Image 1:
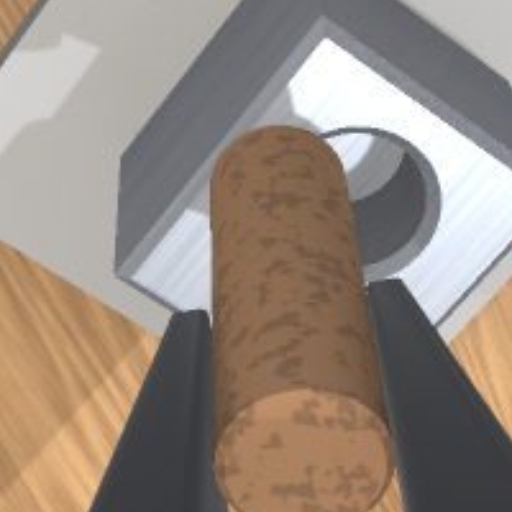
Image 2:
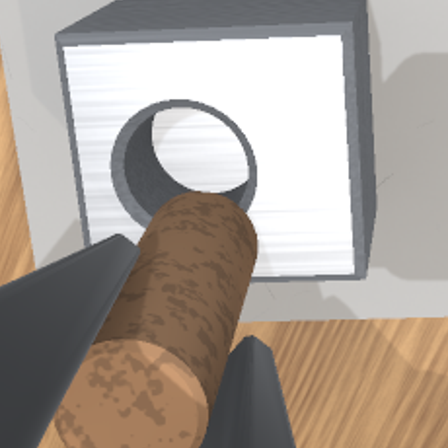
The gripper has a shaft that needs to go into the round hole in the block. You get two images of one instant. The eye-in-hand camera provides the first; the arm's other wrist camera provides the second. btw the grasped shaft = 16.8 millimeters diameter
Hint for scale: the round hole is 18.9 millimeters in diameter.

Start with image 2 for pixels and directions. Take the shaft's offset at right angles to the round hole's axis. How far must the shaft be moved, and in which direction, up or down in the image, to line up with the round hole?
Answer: 10.4 mm up

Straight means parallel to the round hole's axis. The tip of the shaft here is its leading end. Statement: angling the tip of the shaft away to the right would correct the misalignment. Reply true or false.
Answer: true

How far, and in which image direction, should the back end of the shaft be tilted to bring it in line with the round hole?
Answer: 2° to the left

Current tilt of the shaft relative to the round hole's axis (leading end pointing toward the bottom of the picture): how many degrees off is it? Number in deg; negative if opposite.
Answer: 1
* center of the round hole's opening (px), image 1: (353, 207)
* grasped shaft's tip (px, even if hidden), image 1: (277, 183)
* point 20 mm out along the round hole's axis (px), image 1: (372, 284)
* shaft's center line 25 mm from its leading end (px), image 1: (287, 288)
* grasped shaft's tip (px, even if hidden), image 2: (203, 242)
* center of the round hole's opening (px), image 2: (183, 172)
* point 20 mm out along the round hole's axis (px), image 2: (154, 213)
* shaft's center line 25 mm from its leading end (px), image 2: (176, 303)
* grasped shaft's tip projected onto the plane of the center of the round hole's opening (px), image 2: (205, 238)
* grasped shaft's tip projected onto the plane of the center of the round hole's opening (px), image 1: (276, 176)

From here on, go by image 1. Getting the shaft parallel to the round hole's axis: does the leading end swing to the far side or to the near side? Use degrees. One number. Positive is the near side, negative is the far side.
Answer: -2
